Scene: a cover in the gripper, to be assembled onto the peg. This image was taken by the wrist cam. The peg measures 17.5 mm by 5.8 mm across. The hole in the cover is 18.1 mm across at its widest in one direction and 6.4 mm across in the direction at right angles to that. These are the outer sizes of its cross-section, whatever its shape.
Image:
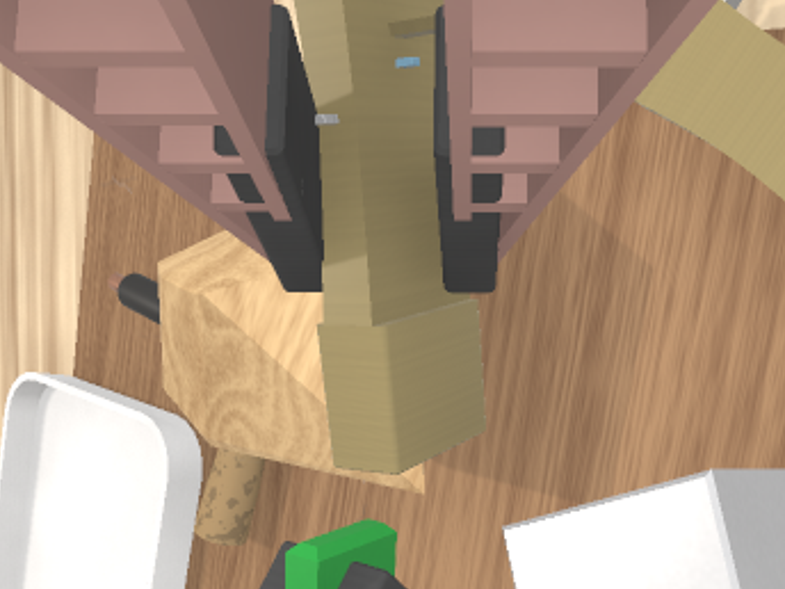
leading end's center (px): [413, 448]
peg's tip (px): [343, 532]
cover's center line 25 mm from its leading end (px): [396, 260]
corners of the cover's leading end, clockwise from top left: [331, 468], [425, 425], [488, 430], [398, 476]
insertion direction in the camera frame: [-0.06, 0.95, 0.29]
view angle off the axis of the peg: 72°
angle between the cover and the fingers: 62°
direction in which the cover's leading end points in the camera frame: [0.07, 0.94, 0.33]
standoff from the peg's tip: 12.8 mm
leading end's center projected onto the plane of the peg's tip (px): [409, 537]
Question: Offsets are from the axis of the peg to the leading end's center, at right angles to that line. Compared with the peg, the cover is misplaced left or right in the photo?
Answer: Right
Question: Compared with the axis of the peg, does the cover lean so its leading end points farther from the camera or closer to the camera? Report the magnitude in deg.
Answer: 2° farther
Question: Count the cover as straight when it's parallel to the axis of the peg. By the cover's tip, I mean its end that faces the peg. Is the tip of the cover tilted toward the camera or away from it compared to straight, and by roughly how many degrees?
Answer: Away from the camera, 2°
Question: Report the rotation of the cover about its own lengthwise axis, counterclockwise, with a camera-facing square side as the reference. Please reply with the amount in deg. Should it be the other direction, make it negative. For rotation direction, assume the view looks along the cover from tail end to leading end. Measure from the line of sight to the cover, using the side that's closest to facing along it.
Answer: -35
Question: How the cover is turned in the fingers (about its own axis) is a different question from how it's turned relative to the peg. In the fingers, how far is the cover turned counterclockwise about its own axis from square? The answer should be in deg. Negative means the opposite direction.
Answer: -31
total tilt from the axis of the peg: 8°
